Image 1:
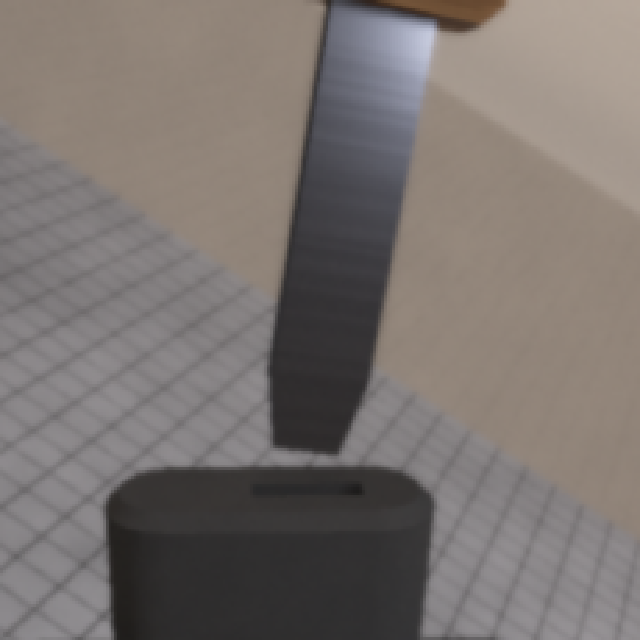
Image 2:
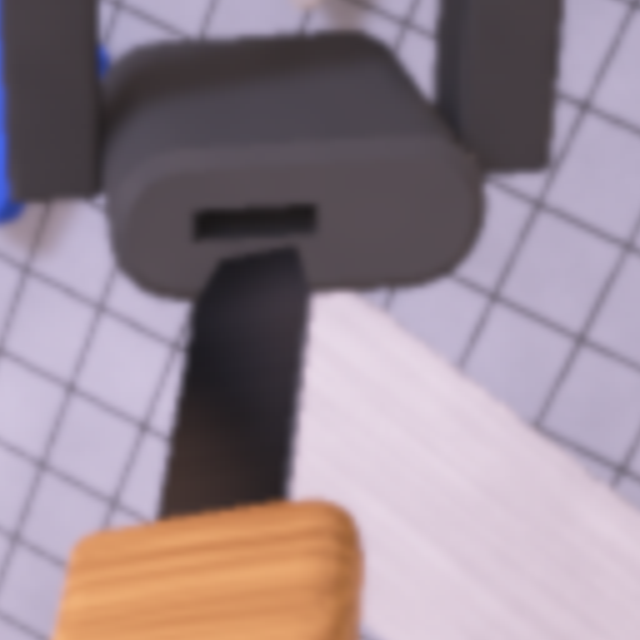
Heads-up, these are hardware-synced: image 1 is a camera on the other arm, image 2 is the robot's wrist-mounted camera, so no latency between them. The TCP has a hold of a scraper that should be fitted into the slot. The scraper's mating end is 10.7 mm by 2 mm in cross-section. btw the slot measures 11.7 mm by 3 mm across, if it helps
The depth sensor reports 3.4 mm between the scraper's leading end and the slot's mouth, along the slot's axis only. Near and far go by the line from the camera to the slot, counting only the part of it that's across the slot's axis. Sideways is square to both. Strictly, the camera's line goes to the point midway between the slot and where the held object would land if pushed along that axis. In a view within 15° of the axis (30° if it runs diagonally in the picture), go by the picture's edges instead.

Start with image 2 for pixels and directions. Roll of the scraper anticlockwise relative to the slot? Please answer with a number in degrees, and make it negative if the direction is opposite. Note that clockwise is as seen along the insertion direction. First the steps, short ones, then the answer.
Across its tip, its midline runs from [220, 263] to [298, 248]
Matched to the slot, that would run from [219, 256] to [299, 256]
So it's rolled about 13° anticlockwise
=> 13

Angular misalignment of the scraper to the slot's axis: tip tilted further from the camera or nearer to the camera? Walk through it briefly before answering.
Tip at [259, 256]
50 mm back along its center line: [208, 609]
If it were straight, that would be at [317, 438]
The difference has a component of 137.9 px further from the camera
At about 12.22 px/mm, that's 137.9 / 12.22 = 11.3 mm
Its back end leans asin(11.3 / 50) = 13° that way, so its tip points nearer to the camera
=> Nearer

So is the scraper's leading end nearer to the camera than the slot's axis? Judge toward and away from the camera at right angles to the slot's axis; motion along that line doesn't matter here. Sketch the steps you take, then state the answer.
Image 2: tip at [259, 256], slot at [255, 222]
Image 1: tip at [305, 451], slot at [306, 489]
Let g be the gap along the axis, d the offset away from image 2's camera, and s the offset to the right in image 2
s ≈ -0.6 mm
In image 2 it looks 3.0 mm out along the axis: 0.26 g + 0.97 d = 3.0
In image 1 it looks 4.0 mm out along the axis: 0.9 g + 0.4 d - 0.17 s = 4.0
Solving: g = 3.4 mm, d = 2.2 mm
=> No

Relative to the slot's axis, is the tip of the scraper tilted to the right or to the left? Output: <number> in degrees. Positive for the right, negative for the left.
14
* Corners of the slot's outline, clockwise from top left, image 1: [251, 484], [360, 483], [363, 495], [252, 496]
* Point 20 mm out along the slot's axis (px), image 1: [314, 301]
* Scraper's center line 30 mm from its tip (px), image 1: [357, 148]
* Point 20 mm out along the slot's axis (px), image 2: [274, 282]
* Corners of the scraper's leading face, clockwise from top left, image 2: [219, 259], [297, 244], [299, 253], [222, 268]
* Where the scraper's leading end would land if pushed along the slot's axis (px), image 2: [256, 246]
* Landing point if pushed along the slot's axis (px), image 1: [304, 480]
